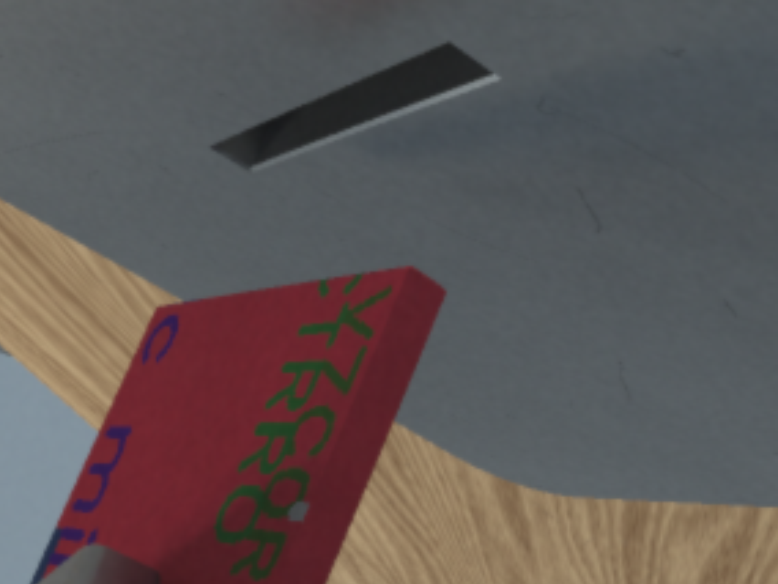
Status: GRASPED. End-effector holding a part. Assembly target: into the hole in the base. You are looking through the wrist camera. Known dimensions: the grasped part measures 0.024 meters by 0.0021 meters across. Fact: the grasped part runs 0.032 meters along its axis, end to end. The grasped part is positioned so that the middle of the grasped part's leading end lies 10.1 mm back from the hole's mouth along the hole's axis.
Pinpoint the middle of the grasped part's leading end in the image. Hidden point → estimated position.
(282, 296)
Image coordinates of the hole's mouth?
(334, 116)
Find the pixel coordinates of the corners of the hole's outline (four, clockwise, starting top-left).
(213, 148), (449, 45), (494, 77), (249, 170)
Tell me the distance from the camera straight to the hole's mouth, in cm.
7.3 cm
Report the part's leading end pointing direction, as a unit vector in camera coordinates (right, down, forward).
[0.39, -0.90, 0.18]
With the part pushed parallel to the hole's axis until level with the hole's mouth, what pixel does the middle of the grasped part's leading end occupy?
(359, 121)
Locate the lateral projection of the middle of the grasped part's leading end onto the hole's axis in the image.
(257, 289)
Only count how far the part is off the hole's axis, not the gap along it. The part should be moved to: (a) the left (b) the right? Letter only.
a
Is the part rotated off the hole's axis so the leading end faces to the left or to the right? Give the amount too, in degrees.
right, 0.3 degrees
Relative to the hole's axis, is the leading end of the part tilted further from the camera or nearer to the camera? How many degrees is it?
further, 0.7 degrees
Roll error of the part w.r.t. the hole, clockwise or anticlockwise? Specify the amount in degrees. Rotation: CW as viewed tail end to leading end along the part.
clockwise, 3.2 degrees
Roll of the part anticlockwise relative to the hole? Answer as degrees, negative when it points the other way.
-3.2
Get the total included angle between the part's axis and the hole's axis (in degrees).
0.8 degrees
